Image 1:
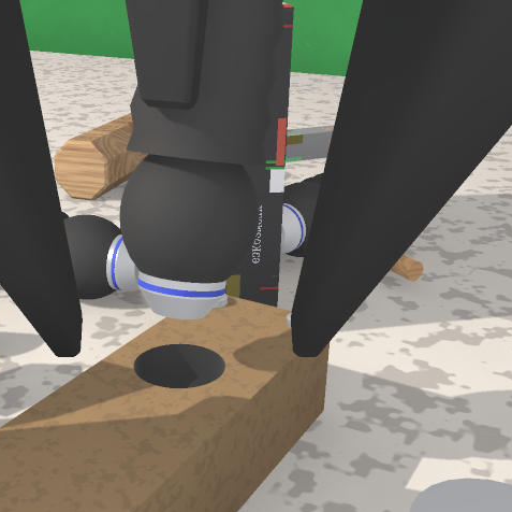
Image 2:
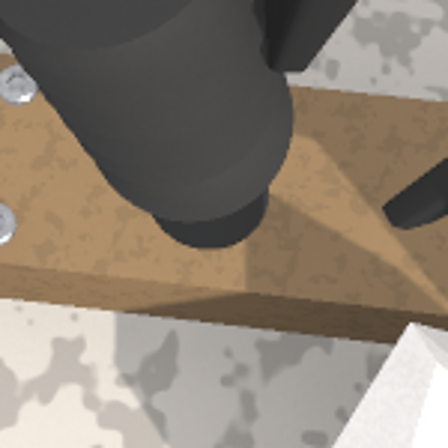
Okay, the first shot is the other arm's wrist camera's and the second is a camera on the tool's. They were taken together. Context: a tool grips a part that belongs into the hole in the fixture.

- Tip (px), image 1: [178, 312]
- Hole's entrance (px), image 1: [179, 364]
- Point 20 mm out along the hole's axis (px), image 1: [179, 276]
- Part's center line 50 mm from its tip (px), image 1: [207, 55]
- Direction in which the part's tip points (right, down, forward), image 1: [-0.11, 0.97, 0.22]
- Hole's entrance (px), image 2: [207, 188]
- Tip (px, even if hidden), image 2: [212, 164]
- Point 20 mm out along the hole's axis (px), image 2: [216, 144]
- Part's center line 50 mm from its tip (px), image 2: [137, 13]
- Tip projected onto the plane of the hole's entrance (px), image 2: [207, 189]
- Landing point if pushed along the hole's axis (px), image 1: [178, 364]
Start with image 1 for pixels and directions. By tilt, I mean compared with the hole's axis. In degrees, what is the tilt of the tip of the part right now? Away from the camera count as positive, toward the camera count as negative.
-11.8°
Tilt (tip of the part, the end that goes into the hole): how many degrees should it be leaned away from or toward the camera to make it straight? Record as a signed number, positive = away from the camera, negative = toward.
11.8°
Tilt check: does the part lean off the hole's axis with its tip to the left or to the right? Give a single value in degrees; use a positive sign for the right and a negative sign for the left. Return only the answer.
-6.5
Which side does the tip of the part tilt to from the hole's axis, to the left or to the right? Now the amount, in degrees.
Left, 6.5°
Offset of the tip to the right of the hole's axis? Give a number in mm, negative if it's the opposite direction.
-0.1
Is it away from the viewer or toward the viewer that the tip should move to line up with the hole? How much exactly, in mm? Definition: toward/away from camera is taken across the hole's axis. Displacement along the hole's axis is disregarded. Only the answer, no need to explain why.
Toward, 0.1 mm
